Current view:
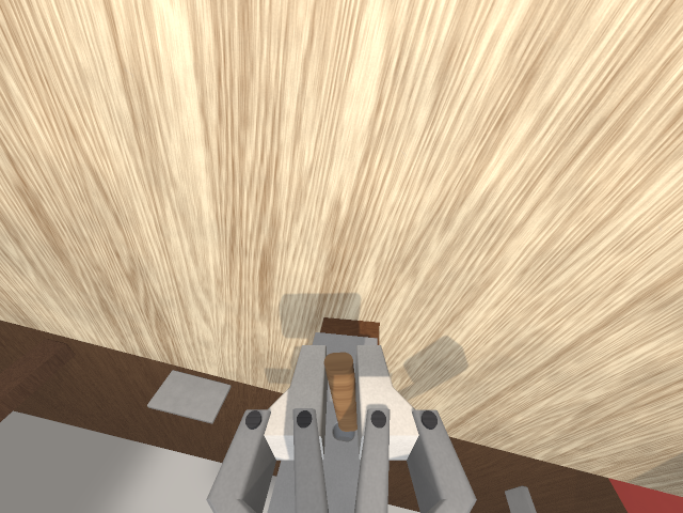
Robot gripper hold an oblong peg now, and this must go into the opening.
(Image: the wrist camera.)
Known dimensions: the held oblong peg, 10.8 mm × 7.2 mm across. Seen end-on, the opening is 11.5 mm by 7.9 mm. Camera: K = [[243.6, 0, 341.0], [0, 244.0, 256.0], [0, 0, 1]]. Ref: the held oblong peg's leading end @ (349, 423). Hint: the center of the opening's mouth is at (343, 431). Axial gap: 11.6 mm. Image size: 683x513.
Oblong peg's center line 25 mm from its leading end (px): (344, 398)
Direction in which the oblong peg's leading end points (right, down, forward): [0.09, 0.81, 0.58]
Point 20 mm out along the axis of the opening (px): (342, 414)
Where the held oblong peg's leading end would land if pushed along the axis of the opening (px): (349, 432)
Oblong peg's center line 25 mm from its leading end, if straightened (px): (348, 399)
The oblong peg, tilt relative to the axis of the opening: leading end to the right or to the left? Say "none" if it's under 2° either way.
Right
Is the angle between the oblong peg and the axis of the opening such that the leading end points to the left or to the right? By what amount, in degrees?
3.4° right
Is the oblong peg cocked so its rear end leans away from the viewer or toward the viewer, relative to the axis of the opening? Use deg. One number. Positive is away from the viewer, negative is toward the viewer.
0.7
